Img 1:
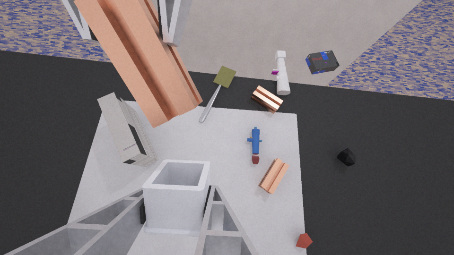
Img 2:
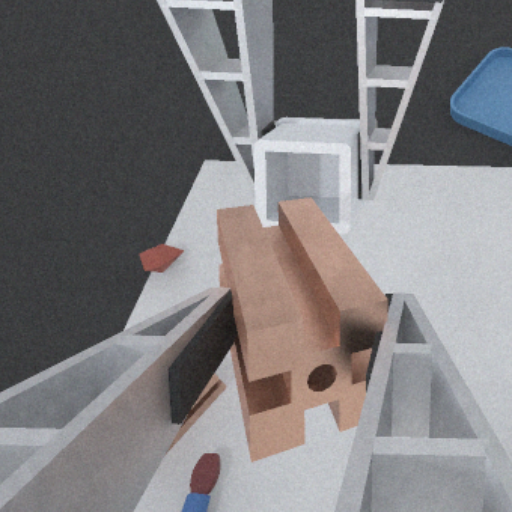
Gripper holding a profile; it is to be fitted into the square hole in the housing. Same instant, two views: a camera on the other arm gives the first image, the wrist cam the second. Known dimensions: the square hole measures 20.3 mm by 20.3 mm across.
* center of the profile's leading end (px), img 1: (180, 113)
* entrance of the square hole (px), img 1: (180, 172)
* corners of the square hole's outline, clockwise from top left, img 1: (167, 162), (204, 163), (197, 186), (151, 183)
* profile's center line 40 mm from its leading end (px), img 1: (131, 25)
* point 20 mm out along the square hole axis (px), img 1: (179, 134)
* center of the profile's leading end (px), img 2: (266, 245)
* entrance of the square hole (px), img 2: (302, 187)
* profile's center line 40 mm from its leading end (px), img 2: (307, 341)
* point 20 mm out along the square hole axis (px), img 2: (279, 215)
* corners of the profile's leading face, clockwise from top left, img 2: (216, 209), (311, 197), (311, 277), (220, 295)
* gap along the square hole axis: 0.0293 m
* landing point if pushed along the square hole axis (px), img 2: (302, 198)
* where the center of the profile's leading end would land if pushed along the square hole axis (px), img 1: (182, 169)
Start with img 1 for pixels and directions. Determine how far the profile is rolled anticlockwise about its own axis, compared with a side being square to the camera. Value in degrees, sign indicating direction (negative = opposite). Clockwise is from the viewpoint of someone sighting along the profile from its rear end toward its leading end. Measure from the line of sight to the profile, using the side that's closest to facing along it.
-20
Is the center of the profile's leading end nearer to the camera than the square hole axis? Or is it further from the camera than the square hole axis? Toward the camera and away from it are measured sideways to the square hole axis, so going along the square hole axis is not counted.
further
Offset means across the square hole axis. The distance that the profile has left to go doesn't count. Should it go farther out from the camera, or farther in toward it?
Farther in toward the camera, 3.1 mm.
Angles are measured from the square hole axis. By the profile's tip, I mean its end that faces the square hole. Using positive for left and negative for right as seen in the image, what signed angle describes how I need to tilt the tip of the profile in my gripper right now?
27°
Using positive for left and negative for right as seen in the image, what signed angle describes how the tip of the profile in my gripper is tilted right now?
-27°
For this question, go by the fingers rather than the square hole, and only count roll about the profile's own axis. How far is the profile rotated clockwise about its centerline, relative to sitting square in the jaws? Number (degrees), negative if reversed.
0
